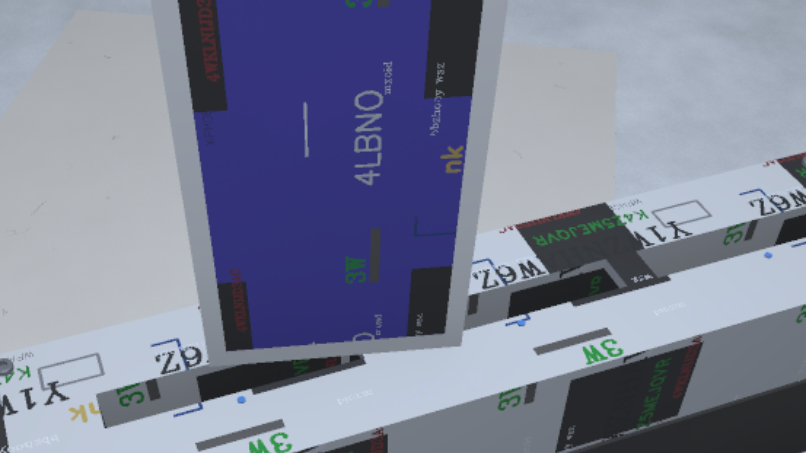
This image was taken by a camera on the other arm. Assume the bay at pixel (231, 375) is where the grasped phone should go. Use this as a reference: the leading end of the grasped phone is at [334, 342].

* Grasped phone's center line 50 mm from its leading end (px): [332, 178]
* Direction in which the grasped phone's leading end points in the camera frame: [-0.02, 0.62, 0.79]
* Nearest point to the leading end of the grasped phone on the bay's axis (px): [230, 370]
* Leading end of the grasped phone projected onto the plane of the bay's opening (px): [334, 348]
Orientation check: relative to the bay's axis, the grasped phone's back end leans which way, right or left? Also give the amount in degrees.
Right, 1°
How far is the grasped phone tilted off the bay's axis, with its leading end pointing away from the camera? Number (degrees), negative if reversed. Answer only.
2
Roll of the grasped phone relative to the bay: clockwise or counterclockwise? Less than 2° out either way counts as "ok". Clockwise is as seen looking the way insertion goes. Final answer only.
Clockwise
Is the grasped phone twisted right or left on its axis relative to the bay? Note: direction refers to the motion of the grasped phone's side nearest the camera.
Left
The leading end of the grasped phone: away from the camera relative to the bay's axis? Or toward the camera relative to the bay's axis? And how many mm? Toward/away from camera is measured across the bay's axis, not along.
Away, 5.7 mm
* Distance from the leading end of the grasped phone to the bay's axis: 26.2 mm
